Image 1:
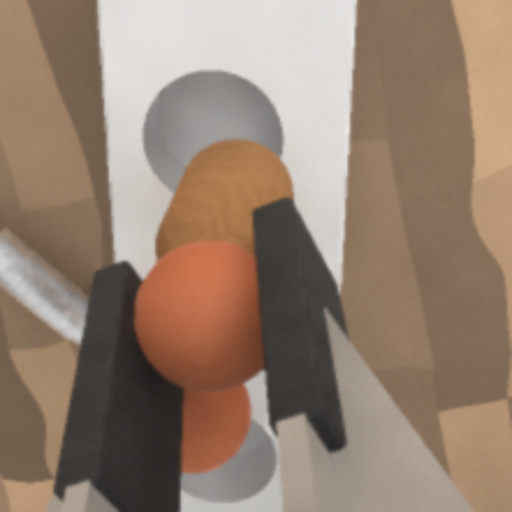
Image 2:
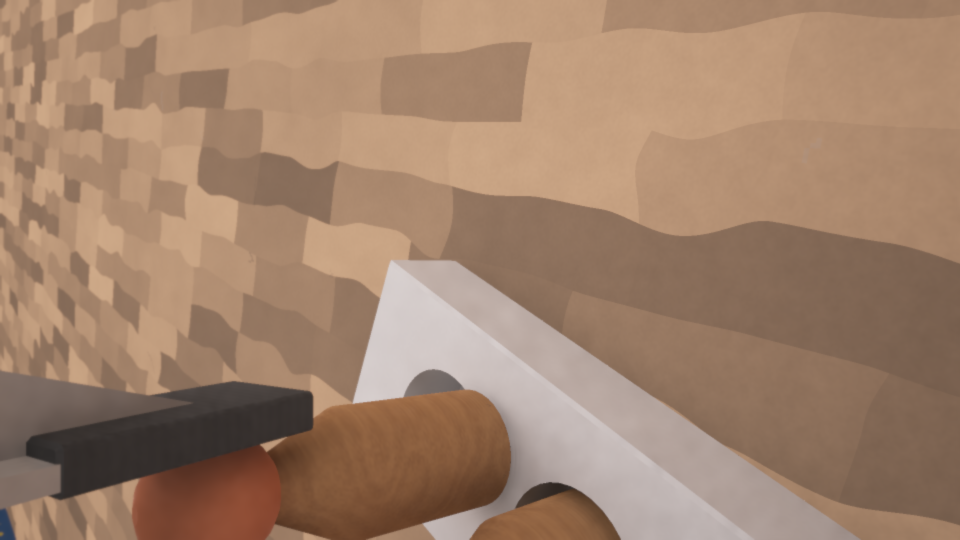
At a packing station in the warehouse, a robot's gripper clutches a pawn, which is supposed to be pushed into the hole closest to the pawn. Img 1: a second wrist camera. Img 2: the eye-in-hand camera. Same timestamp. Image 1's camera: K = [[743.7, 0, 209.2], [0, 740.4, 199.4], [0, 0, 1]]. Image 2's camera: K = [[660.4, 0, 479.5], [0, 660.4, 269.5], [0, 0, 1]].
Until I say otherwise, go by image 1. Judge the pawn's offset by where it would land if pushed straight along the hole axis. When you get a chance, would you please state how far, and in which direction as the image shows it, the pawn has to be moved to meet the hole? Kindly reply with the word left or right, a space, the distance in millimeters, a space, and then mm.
left 7 mm

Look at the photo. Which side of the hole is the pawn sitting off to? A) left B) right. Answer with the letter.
B

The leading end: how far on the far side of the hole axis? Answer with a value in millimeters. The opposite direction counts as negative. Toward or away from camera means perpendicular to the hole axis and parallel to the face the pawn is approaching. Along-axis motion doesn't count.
8

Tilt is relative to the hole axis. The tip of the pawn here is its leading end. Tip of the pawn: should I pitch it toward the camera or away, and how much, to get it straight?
Toward, 2°

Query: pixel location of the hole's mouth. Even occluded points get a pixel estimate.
x=212, y=140

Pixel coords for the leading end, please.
x=236, y=192

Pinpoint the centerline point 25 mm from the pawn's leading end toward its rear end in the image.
x=224, y=248

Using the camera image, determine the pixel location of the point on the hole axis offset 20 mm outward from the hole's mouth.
x=196, y=178

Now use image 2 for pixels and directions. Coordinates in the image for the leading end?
x=473, y=446

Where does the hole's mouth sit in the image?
x=437, y=435

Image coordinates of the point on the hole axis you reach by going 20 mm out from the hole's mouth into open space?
x=344, y=455

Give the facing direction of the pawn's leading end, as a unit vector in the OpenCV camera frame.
[0.75, 0.02, 0.66]

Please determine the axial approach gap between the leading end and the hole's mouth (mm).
0

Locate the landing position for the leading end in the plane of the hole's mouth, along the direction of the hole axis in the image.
x=475, y=446

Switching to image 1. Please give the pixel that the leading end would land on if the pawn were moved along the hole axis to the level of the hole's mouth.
x=237, y=191
